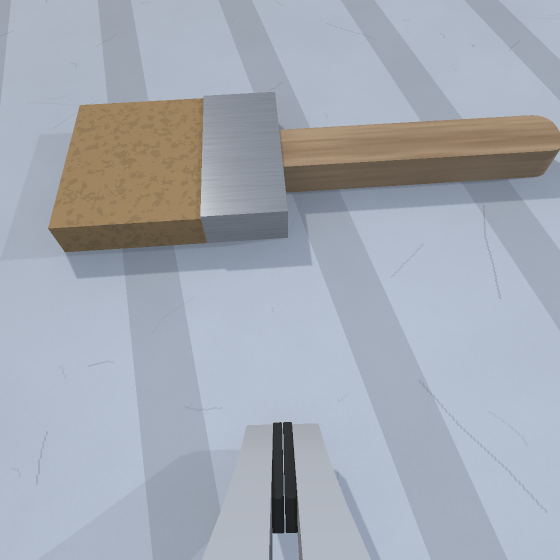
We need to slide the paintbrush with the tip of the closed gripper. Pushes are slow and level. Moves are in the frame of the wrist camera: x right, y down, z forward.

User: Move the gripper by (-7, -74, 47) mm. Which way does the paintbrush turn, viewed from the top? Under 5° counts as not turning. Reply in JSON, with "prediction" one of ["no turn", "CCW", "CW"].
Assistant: {"prediction": "no turn"}

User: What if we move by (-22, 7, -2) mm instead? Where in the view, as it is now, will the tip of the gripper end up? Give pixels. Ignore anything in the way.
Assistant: (187, 471)
